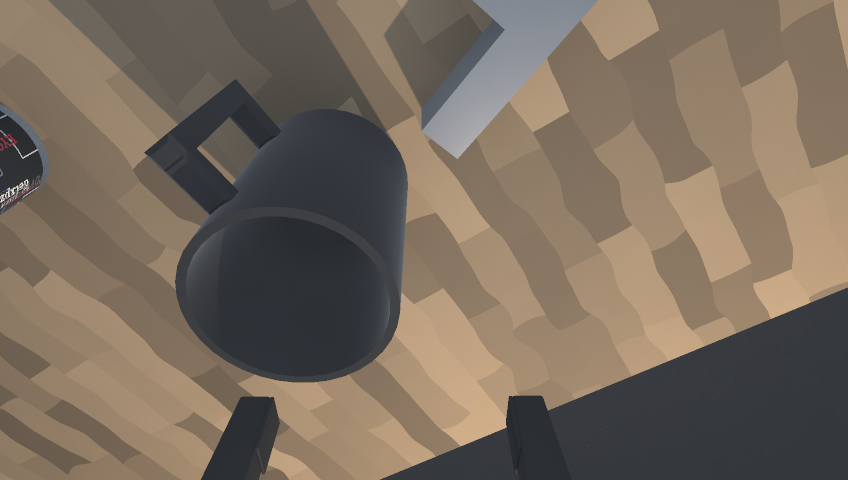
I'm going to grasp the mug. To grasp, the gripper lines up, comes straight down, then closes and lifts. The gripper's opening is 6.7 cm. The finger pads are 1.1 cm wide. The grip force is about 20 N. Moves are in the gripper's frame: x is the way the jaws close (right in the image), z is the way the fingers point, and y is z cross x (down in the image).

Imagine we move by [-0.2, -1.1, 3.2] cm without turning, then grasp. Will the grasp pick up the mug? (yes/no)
no

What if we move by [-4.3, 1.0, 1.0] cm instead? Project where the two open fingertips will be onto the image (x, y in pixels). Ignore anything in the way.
[153, 405] and [363, 404]

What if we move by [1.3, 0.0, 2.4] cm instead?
[334, 350] and [536, 350]
